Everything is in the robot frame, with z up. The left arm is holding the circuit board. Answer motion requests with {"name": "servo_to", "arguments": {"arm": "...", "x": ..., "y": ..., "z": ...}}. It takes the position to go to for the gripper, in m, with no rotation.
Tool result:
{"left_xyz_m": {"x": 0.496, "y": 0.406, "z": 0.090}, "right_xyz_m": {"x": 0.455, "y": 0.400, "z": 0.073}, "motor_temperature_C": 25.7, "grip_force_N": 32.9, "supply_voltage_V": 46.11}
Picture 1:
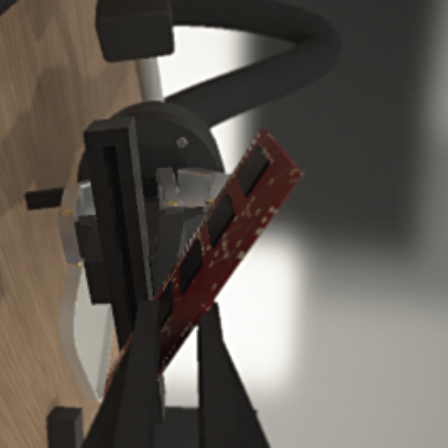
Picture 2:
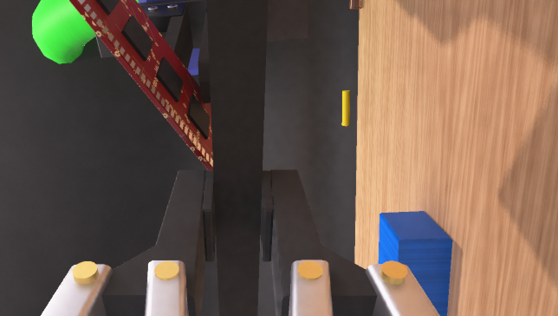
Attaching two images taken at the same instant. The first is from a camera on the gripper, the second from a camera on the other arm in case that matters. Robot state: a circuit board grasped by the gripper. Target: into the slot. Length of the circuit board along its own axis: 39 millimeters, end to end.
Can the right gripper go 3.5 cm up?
{"name": "servo_to", "arguments": {"arm": "right", "x": 0.455, "y": 0.400, "z": 0.108}}
